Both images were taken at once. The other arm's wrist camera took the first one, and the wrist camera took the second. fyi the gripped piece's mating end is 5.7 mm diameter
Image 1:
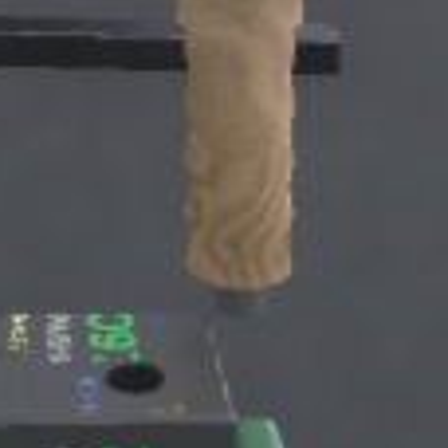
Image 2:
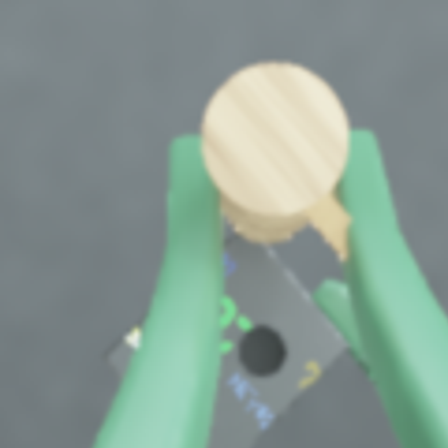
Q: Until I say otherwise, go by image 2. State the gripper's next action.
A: Move the gripped piece 0.7 mm to the left and 18.6 mm toward the bottom of the picture. Then push it straight in.

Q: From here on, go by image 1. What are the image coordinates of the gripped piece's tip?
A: (239, 307)

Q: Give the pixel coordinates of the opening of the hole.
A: (134, 376)

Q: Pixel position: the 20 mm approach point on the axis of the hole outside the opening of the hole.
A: (137, 193)

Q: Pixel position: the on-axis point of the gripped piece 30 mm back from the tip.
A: (239, 47)

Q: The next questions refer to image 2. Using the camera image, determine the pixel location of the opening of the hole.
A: (262, 351)

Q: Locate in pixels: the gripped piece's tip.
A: (266, 201)

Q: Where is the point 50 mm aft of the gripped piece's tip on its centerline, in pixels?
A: (272, 159)

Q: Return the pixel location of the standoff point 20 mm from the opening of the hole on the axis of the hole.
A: (269, 353)

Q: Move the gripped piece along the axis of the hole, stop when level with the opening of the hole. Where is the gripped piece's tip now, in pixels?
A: (266, 201)

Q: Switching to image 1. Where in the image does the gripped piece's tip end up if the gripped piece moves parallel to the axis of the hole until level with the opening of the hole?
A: (239, 309)

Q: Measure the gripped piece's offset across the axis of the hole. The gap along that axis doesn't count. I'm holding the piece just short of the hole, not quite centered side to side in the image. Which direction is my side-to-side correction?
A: Leftward.

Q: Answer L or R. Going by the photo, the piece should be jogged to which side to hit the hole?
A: L
